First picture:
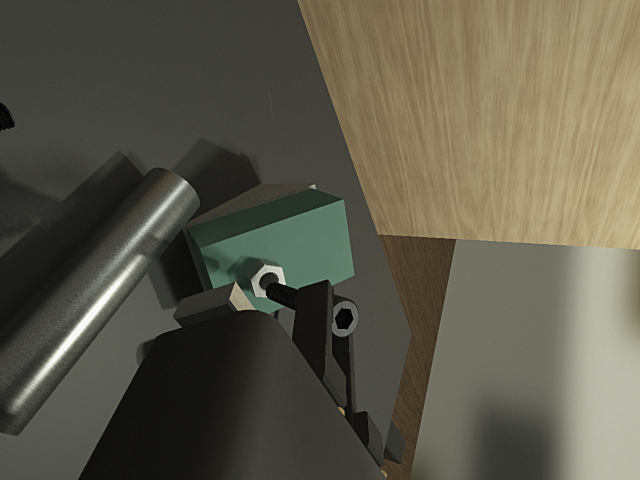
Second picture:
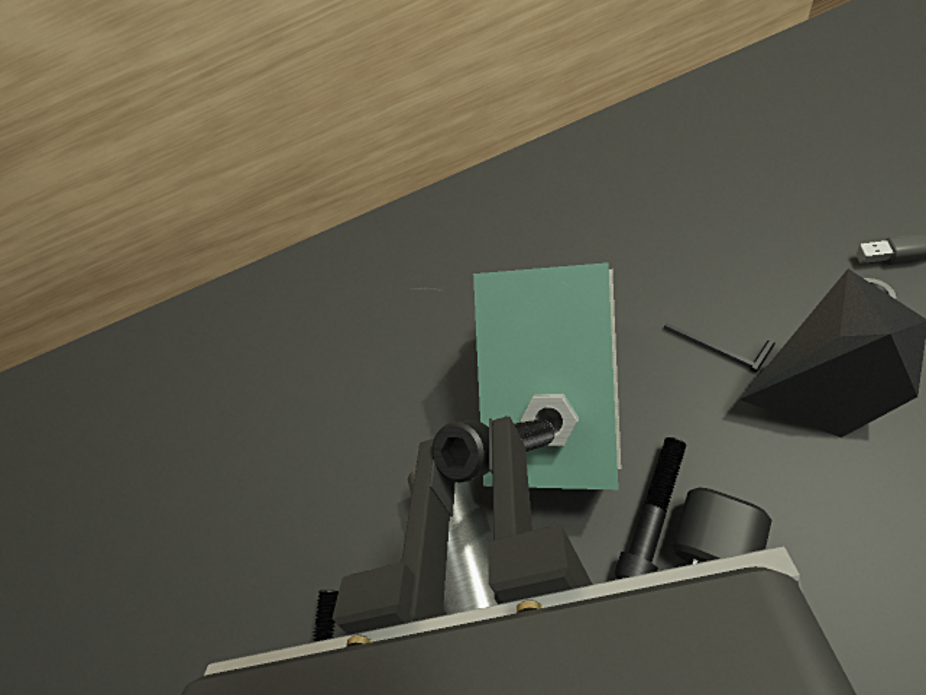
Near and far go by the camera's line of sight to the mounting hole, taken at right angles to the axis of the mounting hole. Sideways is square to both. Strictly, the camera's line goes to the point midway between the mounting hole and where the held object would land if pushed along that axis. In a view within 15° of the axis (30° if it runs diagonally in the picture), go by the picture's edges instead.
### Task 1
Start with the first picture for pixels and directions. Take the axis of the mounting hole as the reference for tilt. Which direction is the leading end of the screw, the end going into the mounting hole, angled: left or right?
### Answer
left
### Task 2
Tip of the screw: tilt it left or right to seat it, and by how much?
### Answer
Right by 11°
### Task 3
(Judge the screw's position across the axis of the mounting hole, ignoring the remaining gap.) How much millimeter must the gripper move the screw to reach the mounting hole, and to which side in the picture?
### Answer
1.4 mm to the right
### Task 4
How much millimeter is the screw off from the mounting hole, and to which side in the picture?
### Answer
1.4 mm to the left
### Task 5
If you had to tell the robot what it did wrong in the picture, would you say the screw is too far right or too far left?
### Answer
I'd say it's too far left.
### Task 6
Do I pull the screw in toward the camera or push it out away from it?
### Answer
Push it out away from the camera, 1.7 mm.
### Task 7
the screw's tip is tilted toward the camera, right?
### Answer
no
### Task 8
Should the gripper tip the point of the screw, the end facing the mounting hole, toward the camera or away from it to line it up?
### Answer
Toward the camera
